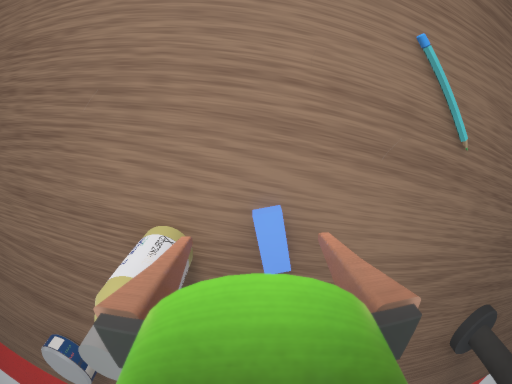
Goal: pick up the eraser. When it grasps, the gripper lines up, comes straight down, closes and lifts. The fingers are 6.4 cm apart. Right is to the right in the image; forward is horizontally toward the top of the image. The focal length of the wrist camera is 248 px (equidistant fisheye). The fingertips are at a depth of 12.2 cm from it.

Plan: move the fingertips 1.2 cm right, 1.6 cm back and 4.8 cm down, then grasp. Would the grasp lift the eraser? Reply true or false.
true

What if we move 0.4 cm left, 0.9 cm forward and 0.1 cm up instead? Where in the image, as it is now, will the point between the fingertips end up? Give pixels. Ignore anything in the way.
[247, 224]

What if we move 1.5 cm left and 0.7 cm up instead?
[224, 246]

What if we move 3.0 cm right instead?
[313, 238]
